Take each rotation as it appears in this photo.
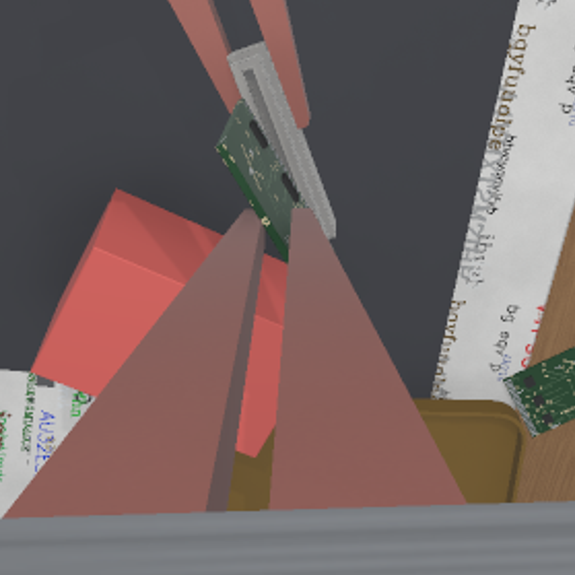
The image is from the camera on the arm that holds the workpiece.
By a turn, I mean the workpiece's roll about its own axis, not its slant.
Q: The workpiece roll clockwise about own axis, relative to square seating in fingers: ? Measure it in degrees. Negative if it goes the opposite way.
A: -29
